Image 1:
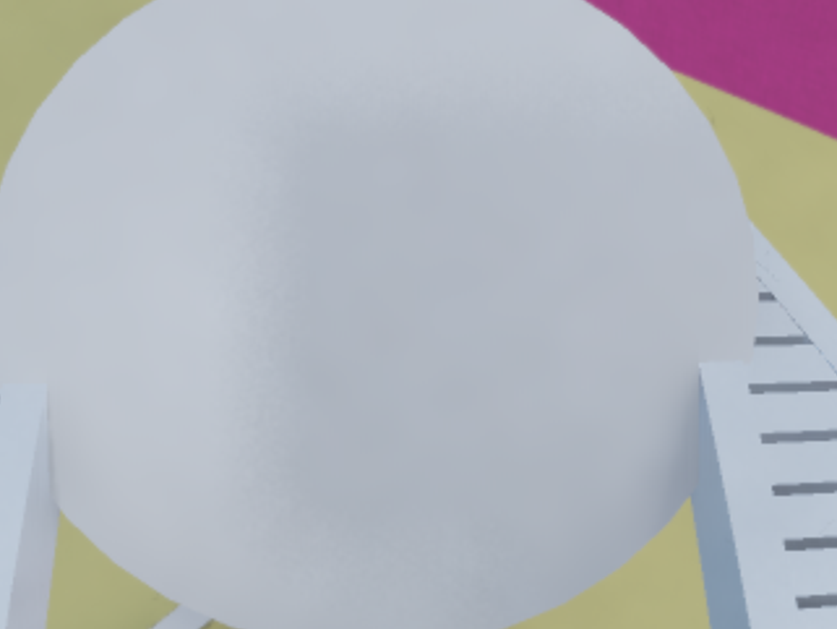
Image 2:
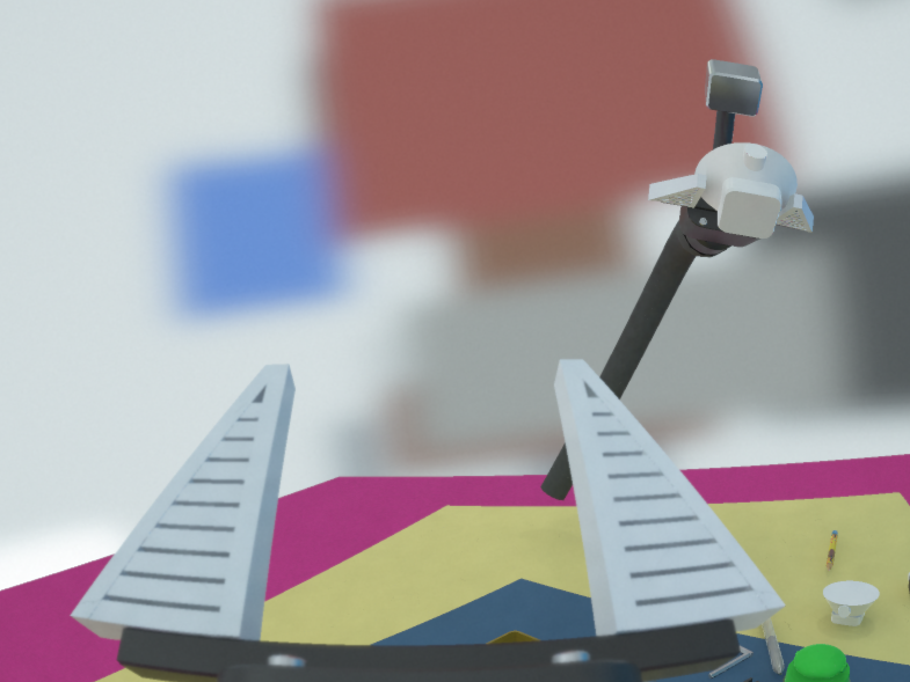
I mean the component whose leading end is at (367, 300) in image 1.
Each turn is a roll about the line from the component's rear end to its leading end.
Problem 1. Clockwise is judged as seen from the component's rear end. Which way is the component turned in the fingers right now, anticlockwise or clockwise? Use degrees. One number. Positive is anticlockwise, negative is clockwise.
-2
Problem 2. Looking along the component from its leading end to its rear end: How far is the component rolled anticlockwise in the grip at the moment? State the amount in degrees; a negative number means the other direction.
2
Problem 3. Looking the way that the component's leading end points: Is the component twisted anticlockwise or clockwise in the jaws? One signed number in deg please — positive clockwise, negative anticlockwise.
2
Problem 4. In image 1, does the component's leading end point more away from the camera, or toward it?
Away
